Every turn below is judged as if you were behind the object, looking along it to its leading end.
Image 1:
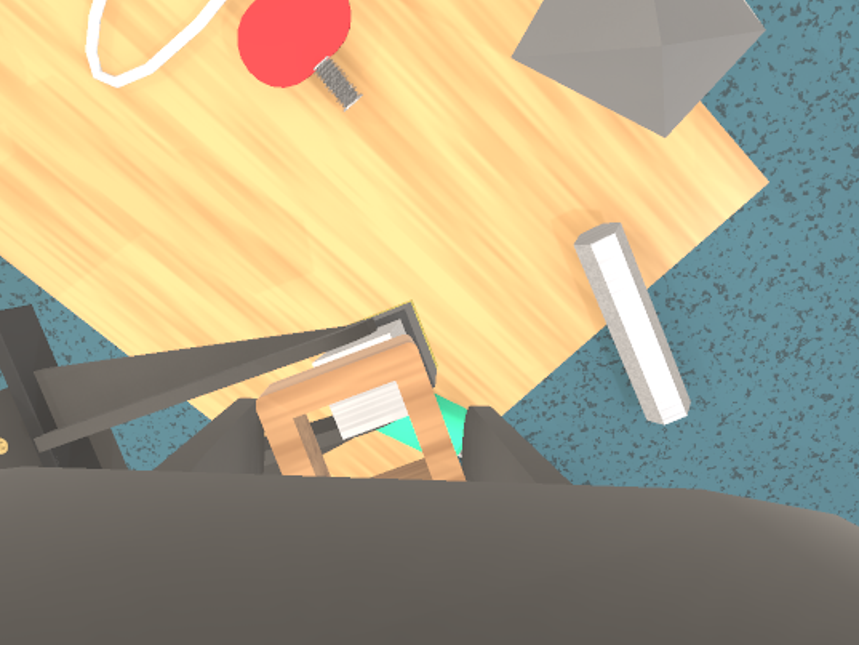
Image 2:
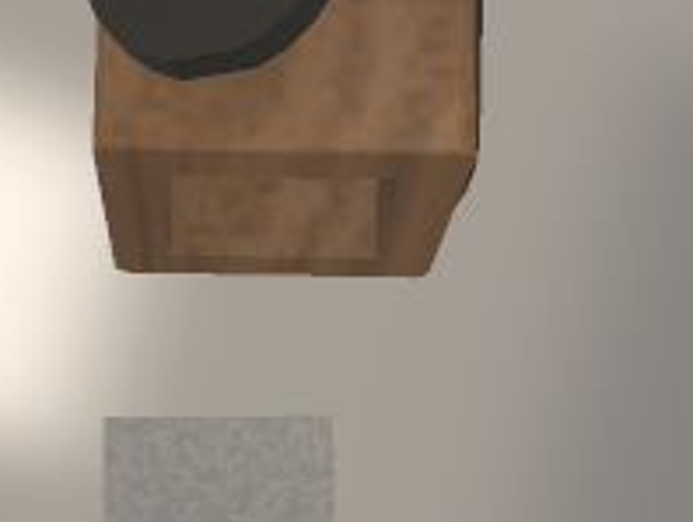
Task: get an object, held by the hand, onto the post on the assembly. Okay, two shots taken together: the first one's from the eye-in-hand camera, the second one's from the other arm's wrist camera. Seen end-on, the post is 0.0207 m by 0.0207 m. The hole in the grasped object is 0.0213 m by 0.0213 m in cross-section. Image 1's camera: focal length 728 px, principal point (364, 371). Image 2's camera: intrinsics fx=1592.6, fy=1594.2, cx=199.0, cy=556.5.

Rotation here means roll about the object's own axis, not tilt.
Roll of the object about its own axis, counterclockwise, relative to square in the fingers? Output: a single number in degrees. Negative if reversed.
22
